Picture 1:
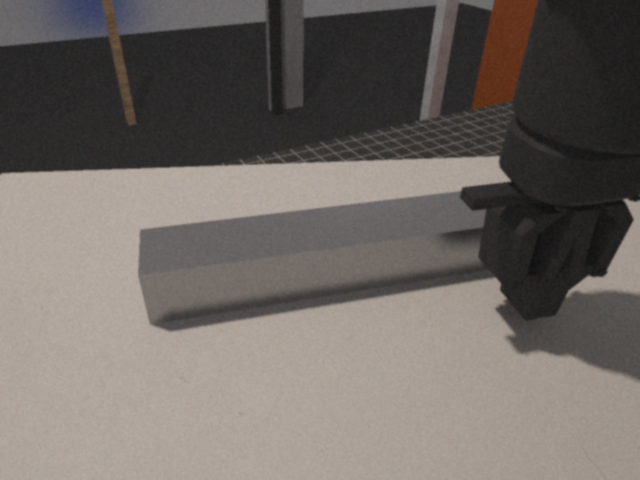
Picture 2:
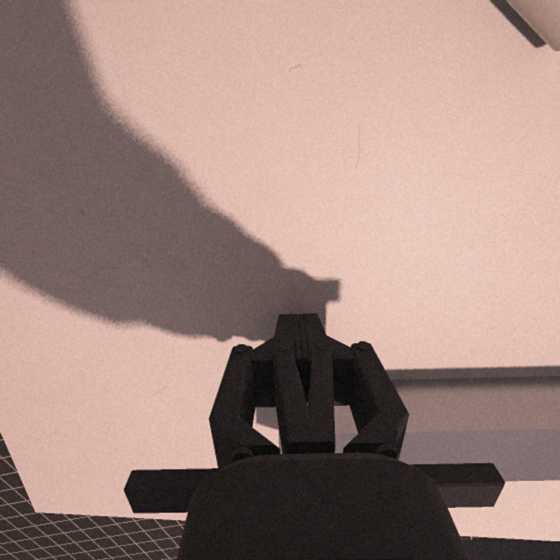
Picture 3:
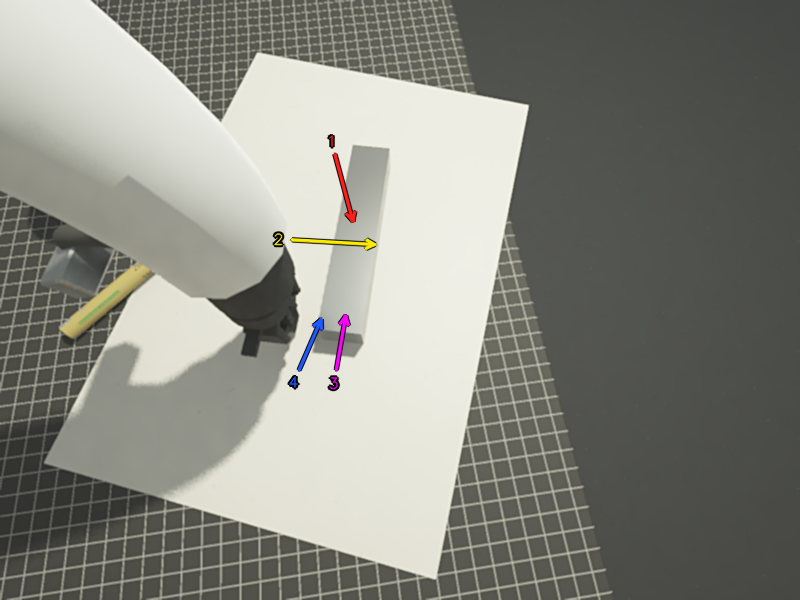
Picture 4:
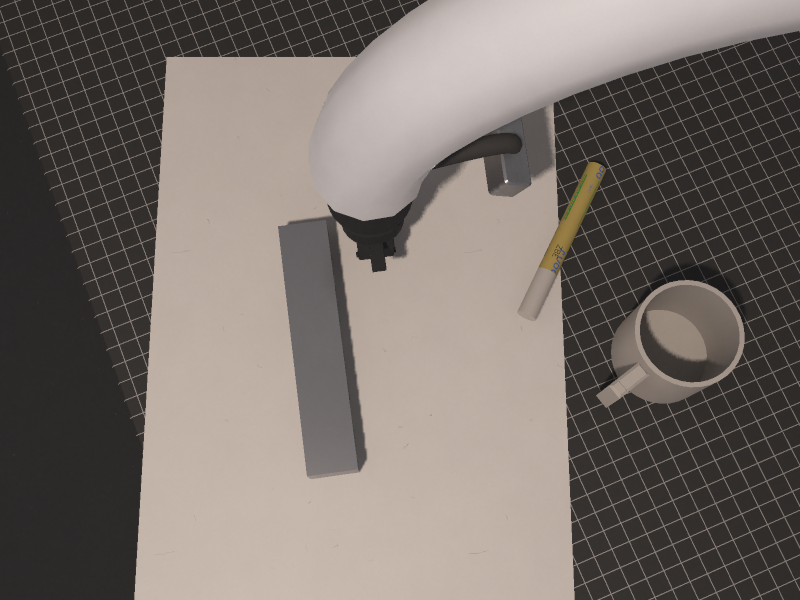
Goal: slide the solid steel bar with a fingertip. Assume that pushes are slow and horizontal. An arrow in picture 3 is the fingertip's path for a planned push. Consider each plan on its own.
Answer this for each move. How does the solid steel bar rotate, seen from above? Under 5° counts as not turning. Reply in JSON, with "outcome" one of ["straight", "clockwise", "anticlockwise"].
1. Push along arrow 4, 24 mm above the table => {"outcome": "straight"}
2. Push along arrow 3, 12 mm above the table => {"outcome": "straight"}
